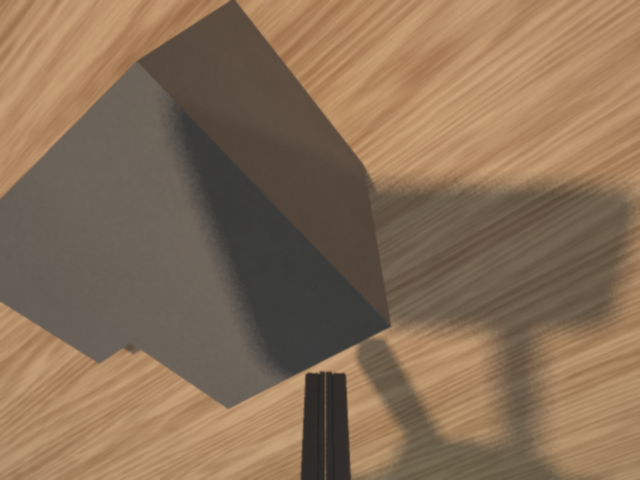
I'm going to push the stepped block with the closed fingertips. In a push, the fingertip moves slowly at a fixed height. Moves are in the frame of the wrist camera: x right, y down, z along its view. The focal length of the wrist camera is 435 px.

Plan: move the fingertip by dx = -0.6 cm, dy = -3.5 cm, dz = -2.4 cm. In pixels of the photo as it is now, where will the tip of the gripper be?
(296, 241)

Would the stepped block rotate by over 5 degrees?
Yes.
